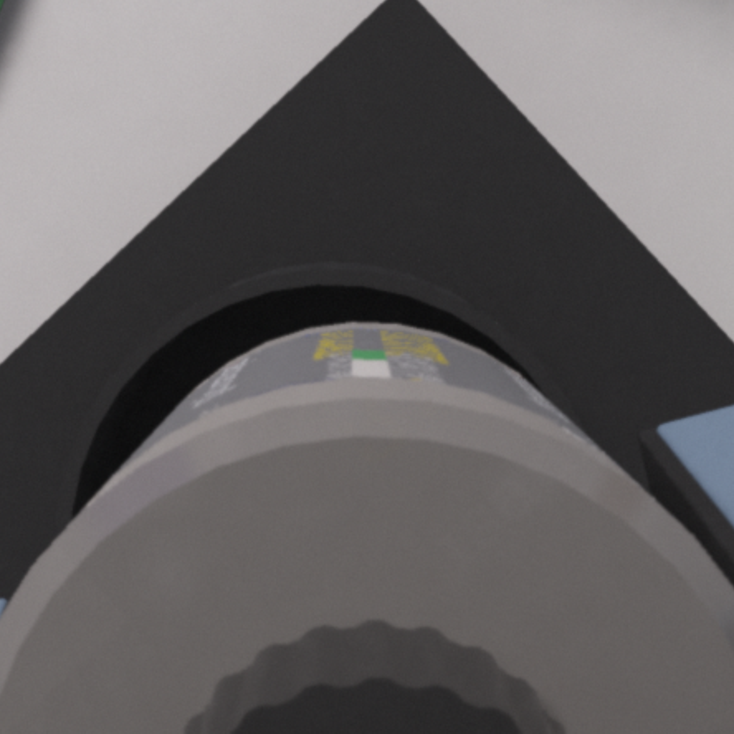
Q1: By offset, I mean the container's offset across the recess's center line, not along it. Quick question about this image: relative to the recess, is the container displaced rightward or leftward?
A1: It's displaced rightward.
